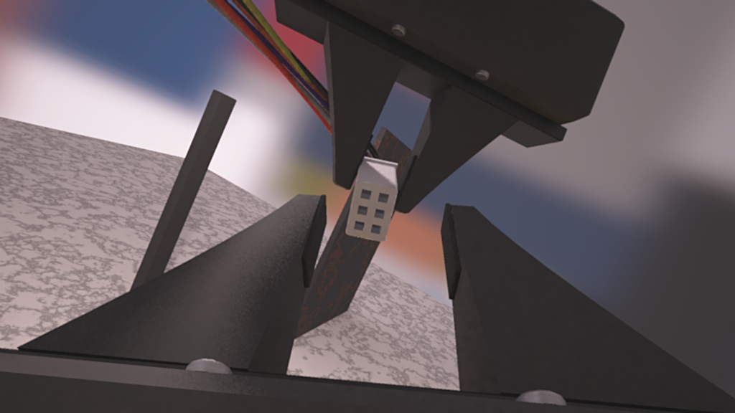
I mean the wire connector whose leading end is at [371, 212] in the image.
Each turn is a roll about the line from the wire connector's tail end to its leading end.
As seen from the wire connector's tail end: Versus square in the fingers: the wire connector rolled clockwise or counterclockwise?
clockwise
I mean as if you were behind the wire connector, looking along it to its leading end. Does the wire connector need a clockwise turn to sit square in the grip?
no
